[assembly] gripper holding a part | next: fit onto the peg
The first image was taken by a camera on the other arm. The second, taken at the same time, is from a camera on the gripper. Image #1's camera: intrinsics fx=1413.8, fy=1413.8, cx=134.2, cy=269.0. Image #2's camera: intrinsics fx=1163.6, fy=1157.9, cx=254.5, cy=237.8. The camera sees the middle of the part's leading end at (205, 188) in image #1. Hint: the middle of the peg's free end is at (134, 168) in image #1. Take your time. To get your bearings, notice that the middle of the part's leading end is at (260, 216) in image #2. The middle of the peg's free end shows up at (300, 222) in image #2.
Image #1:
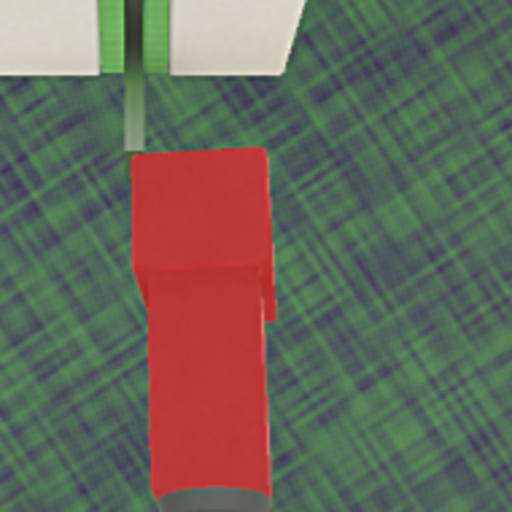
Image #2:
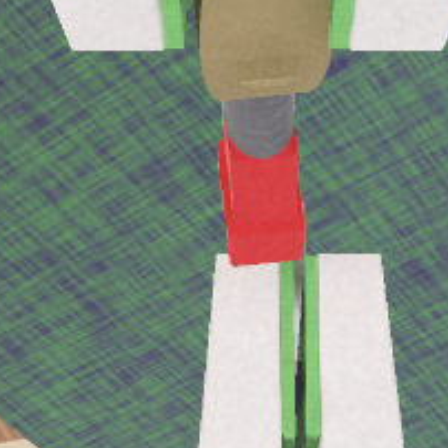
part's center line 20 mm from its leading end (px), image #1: (213, 455)
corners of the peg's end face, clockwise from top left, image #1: (124, 150), (144, 150), (144, 184), (125, 184)
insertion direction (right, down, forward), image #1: [0.00, -0.94, 0.34]
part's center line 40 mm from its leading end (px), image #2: (257, 23)
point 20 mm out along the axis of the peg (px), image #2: (306, 140)
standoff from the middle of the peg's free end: 2 mm
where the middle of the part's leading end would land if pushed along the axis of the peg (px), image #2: (260, 222)
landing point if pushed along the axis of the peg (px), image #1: (204, 168)
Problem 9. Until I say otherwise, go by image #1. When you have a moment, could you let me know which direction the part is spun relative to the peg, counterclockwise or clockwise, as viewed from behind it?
Counterclockwise
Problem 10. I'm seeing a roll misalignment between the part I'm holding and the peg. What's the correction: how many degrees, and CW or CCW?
7° CW
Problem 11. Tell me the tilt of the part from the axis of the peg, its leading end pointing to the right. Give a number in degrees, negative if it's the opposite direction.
-1
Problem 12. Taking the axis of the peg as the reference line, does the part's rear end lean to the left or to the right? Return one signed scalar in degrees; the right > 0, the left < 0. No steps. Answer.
1
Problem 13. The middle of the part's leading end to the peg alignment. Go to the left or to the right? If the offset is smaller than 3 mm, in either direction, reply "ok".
left
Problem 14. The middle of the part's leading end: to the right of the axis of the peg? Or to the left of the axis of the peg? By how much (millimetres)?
right, 5 mm
